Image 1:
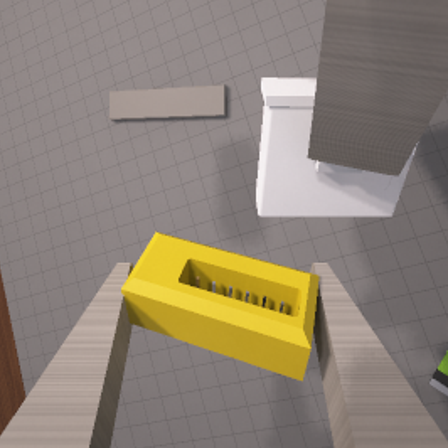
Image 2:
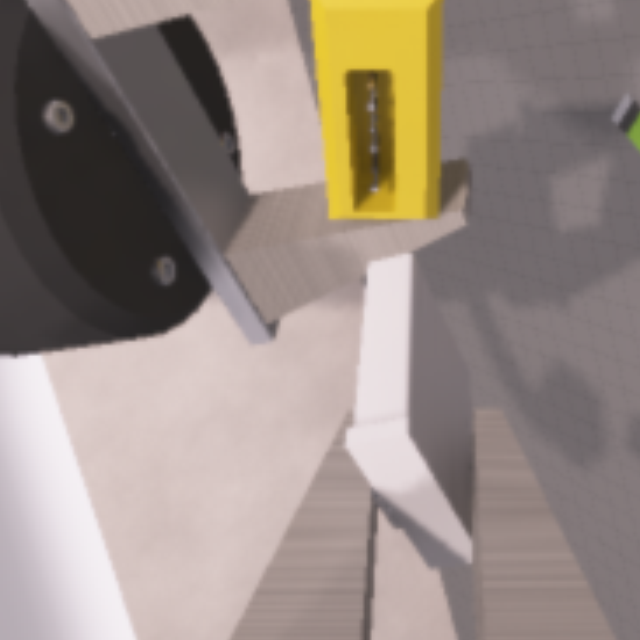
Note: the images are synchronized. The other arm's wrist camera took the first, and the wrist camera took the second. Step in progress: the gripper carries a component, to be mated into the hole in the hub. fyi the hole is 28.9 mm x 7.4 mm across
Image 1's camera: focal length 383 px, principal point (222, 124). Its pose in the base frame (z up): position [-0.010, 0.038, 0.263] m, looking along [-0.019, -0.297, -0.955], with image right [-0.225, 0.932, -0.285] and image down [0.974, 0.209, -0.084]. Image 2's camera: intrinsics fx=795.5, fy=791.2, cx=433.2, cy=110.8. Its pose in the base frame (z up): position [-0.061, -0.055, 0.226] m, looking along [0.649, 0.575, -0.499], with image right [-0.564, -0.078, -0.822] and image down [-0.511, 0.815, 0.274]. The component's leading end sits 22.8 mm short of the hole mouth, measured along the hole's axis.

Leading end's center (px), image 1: (322, 206)
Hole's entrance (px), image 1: (239, 285)
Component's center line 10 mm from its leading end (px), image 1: (330, 169)
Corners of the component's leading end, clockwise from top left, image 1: (255, 195), (381, 195), (393, 217), (258, 217)
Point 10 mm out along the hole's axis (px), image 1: (241, 257)
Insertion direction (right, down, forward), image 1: [-0.02, 0.85, 0.52]
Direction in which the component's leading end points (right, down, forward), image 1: [-0.02, 0.85, 0.52]
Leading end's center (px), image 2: (422, 320)
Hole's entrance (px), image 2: (372, 145)
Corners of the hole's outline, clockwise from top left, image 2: (344, 69), (393, 69), (396, 212), (353, 212)
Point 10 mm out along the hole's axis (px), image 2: (368, 186)
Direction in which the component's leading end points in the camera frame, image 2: [0.00, -0.58, 0.82]
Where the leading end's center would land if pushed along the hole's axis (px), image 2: (423, 215)
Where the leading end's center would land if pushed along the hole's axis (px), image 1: (307, 274)

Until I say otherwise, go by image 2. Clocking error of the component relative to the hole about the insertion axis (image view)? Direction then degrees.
CCW 19 deg

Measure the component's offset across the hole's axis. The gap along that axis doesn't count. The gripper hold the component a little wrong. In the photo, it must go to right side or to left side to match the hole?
Left side

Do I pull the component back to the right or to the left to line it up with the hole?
left

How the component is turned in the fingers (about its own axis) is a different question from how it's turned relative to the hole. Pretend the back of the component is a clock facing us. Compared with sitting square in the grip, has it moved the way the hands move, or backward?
It has moved backward, 19°.

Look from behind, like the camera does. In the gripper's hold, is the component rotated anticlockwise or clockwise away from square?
It's rotated anticlockwise by 19 degrees.

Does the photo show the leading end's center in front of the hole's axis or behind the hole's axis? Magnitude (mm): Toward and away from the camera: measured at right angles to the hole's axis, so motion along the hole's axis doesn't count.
Behind, 14.6 mm

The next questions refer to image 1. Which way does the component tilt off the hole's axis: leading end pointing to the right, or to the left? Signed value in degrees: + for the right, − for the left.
0
